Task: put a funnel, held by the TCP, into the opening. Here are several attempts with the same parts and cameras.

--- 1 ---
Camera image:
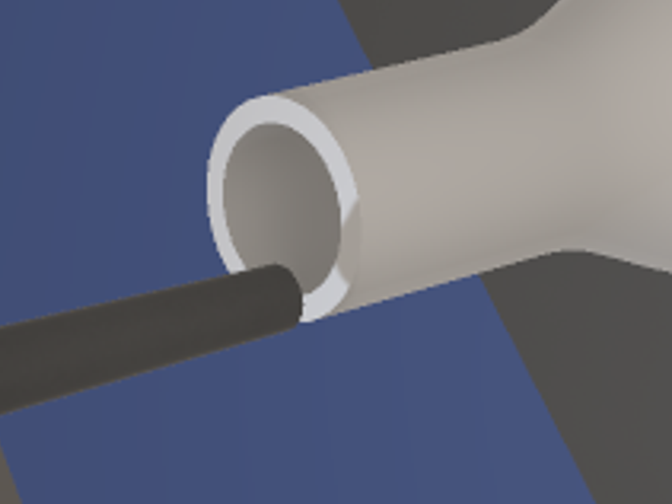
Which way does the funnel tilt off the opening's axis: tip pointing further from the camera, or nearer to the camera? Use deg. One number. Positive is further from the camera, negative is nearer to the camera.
+2

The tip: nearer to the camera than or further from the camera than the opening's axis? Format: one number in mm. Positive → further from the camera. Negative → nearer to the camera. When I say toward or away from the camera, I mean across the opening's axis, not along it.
-6.9

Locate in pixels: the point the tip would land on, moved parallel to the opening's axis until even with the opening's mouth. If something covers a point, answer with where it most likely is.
(344, 279)

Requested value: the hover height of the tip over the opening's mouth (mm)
7.7 mm

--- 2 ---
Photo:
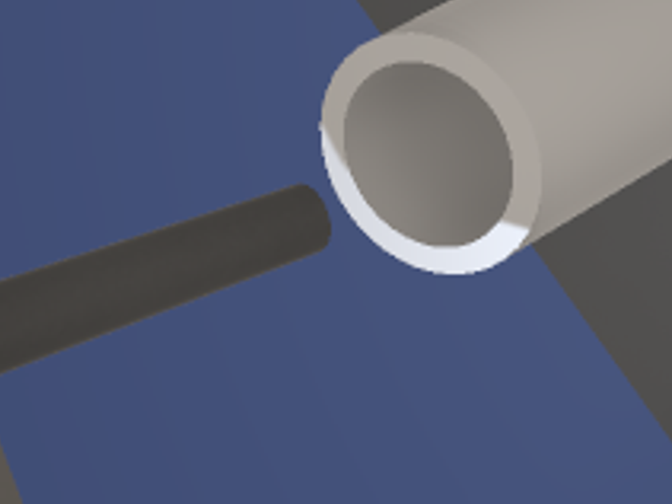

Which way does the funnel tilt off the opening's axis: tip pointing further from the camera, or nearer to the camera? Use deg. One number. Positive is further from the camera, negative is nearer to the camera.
-7

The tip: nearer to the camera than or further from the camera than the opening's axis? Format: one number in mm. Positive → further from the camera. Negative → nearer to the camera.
+4.5

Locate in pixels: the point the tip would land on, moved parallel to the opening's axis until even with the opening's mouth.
(390, 172)

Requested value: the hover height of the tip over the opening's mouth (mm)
11.2 mm

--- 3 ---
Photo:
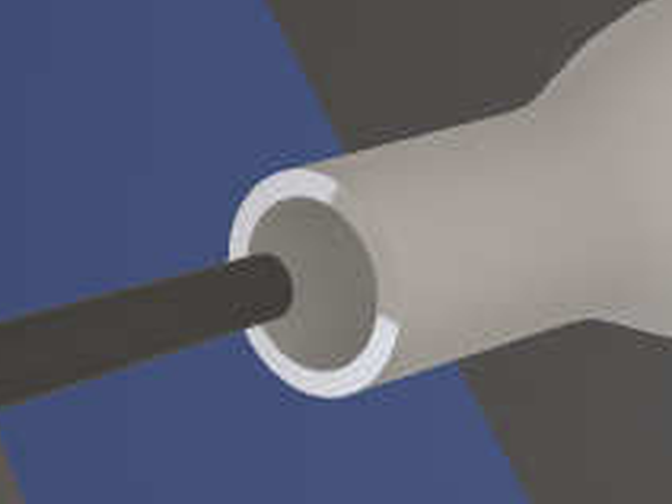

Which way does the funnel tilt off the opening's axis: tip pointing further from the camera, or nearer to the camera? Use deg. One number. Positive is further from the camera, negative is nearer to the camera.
0

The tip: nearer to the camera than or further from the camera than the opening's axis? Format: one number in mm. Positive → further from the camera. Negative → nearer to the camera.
-2.8

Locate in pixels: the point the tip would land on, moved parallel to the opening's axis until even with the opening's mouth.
(325, 269)

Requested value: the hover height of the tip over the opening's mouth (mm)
7.2 mm

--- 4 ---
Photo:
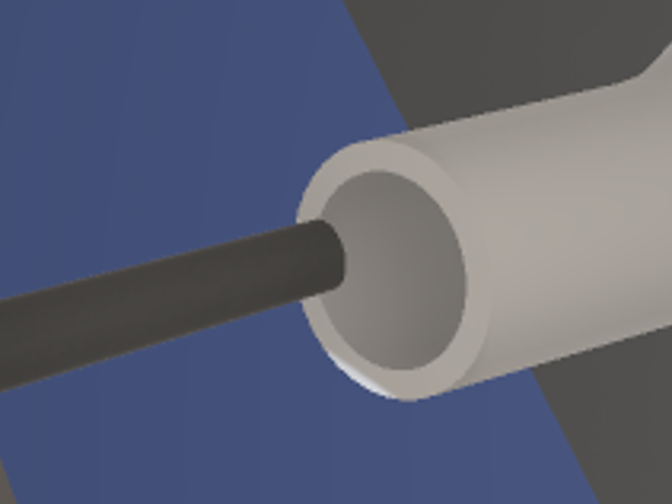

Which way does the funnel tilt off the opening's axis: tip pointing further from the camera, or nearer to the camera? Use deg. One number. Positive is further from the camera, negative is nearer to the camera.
-9

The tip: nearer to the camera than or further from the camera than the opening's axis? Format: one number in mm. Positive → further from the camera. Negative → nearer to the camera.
+4.0

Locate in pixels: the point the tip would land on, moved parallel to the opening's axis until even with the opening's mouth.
(346, 249)

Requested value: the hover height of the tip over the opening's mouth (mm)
2.6 mm

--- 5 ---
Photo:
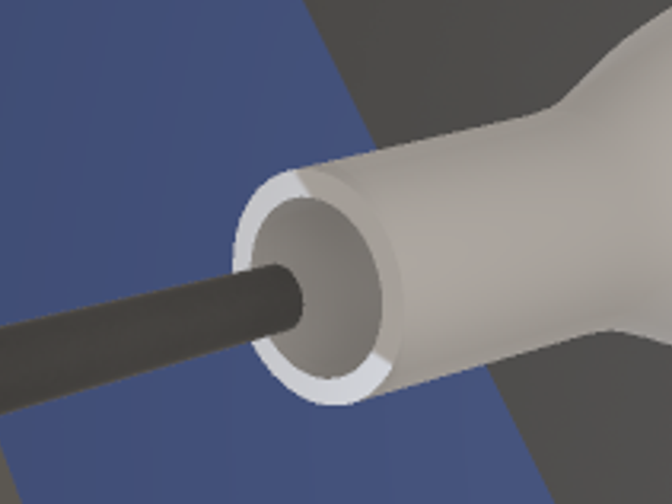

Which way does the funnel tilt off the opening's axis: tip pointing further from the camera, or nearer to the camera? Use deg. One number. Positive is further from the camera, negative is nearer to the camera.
0

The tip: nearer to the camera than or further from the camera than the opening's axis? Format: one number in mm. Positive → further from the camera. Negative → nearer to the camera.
0.0

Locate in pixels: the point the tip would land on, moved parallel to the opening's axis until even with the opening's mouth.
(312, 288)

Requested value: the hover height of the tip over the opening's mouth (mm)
4.1 mm

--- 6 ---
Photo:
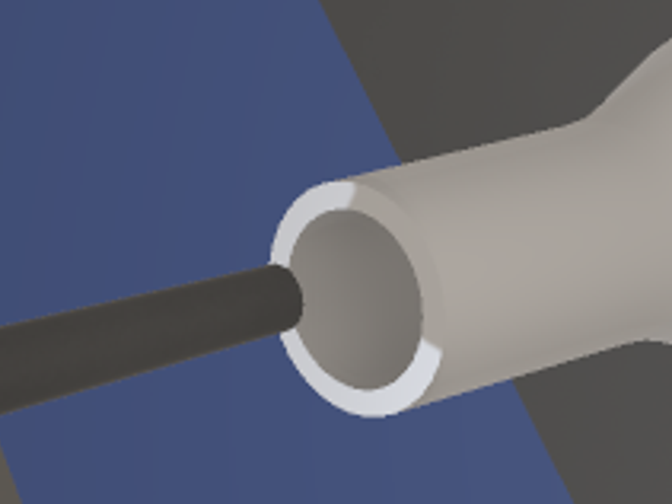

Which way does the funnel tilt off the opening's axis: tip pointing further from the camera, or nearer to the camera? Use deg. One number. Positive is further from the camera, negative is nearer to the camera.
0

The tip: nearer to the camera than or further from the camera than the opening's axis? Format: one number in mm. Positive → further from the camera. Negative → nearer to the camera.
+0.7

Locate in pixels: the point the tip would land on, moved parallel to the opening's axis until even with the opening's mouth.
(340, 281)

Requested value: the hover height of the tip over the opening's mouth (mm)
7.5 mm
